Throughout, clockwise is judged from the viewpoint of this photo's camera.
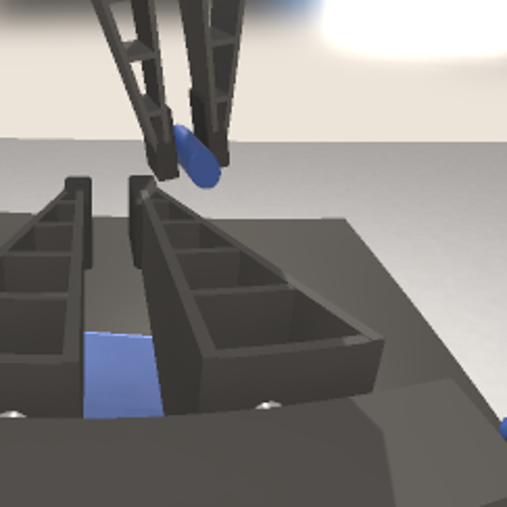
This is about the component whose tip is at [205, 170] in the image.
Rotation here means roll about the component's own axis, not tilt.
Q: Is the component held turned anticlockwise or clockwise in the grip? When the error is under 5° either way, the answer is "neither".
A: Anticlockwise
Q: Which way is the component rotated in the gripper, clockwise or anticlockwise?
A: Anticlockwise
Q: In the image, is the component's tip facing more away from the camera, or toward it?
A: Toward
